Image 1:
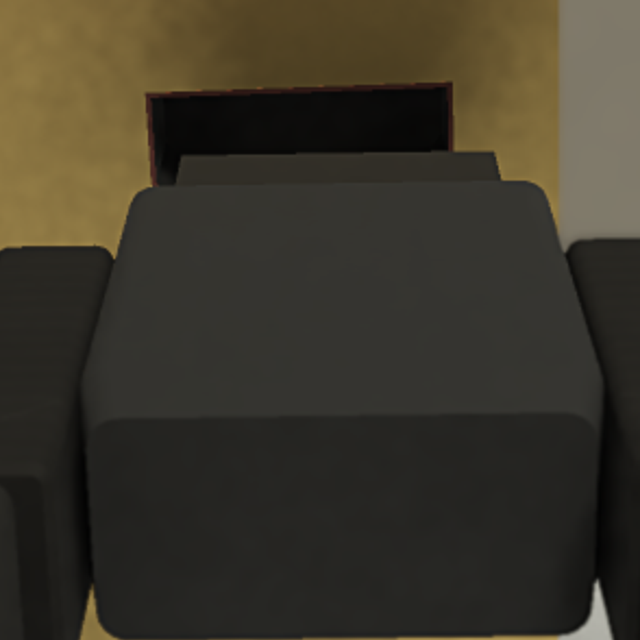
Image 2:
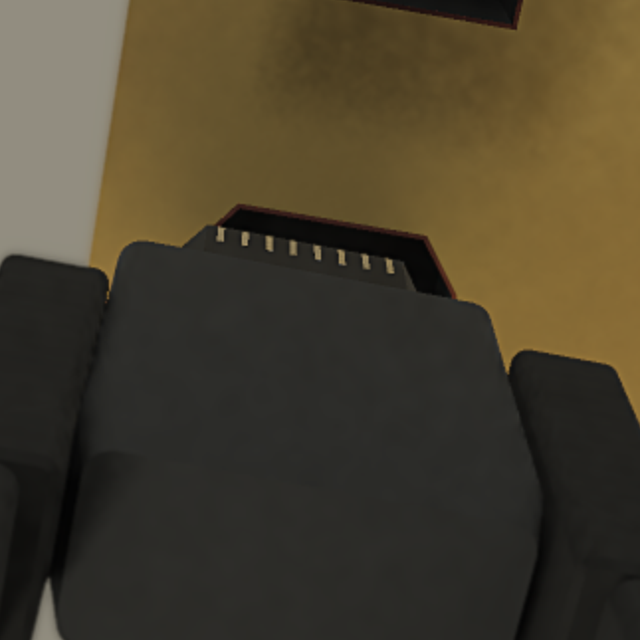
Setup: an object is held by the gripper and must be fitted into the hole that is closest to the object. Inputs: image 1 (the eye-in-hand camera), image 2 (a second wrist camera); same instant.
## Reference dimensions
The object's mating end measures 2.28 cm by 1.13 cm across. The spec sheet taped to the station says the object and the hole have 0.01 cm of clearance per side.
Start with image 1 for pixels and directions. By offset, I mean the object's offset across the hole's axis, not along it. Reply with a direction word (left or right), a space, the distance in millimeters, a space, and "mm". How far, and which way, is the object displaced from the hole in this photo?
right 2.9 mm
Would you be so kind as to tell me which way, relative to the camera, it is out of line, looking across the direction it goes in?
Away from the camera
